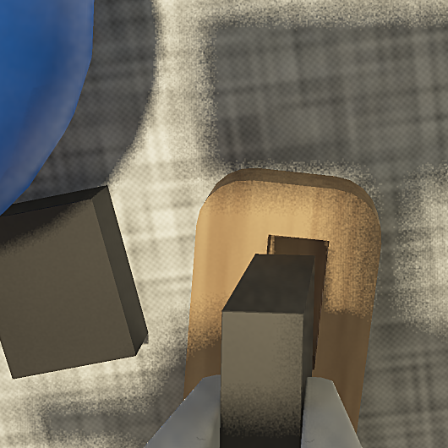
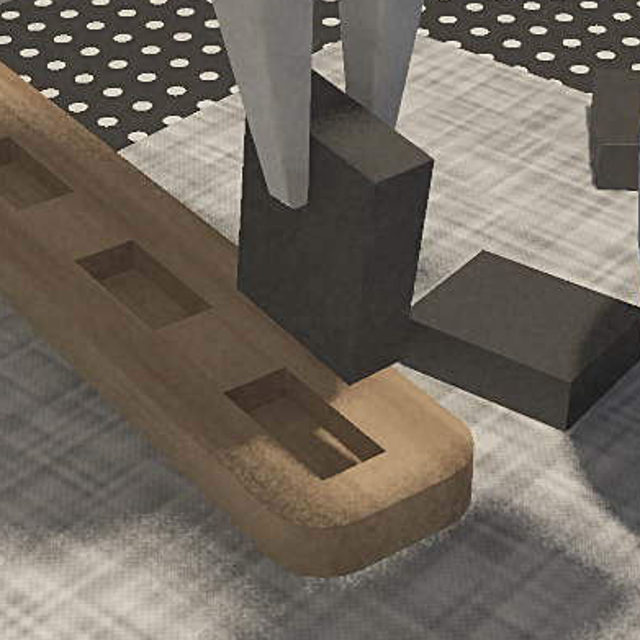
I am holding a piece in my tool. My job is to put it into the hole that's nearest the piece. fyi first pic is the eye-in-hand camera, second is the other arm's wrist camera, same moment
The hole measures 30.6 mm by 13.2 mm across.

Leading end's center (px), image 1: [283, 329]
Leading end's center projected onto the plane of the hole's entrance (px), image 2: [322, 432]
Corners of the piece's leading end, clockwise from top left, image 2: [236, 289], [289, 266], [402, 360], [349, 386]
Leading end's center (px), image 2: [318, 324]
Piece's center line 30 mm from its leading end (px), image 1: [266, 393]
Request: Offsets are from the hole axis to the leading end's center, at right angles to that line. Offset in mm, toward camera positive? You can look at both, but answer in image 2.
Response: 3 mm
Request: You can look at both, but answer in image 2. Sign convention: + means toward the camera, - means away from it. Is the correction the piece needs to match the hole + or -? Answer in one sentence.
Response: The correction is -.
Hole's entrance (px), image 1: [291, 303]
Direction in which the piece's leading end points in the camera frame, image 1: [0.02, -0.06, 1.00]
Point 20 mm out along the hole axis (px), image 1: [286, 347]
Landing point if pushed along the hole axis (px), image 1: [290, 283]
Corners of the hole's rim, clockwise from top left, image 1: [268, 234], [329, 240], [314, 369], [255, 363]
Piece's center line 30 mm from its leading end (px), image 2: [334, 164]
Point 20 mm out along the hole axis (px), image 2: [298, 323]
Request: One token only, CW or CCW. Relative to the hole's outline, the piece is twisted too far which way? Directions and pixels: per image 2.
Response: CCW
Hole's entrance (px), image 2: [302, 421]
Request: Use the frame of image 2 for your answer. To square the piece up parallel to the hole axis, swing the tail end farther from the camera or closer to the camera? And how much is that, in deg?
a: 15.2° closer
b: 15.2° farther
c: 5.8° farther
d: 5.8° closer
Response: c
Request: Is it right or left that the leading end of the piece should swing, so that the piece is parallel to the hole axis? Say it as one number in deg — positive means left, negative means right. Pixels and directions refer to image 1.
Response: +2.2
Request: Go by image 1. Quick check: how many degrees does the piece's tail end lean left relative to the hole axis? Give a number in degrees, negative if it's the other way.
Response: +2.2
